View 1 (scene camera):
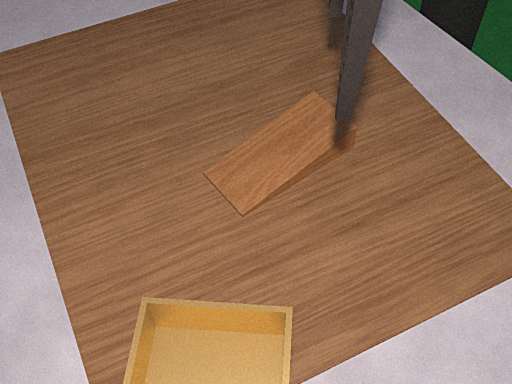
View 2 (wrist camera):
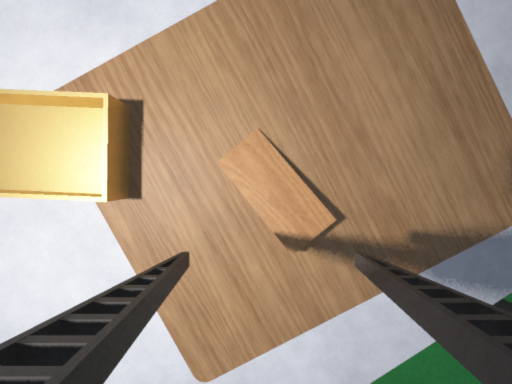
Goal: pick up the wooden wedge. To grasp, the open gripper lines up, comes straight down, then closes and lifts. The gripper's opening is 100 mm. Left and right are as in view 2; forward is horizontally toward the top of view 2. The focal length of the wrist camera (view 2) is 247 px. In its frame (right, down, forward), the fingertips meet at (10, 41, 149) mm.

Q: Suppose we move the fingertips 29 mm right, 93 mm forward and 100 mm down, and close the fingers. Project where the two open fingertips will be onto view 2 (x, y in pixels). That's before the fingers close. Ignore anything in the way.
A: (244, 134) and (345, 134)

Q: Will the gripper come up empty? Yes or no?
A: Yes
